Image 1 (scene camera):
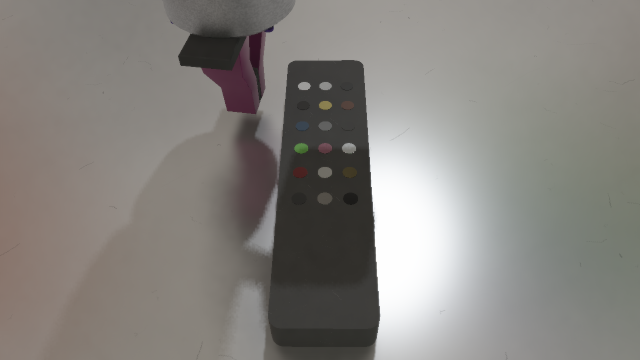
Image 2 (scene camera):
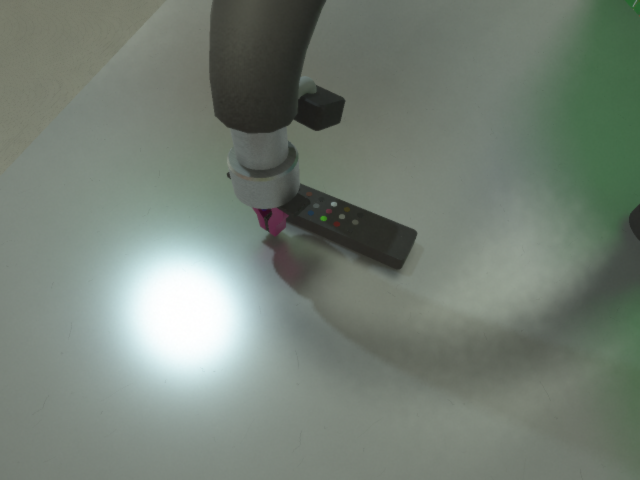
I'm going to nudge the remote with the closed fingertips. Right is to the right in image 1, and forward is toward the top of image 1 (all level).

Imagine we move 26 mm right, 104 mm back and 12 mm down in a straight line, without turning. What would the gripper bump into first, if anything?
The remote
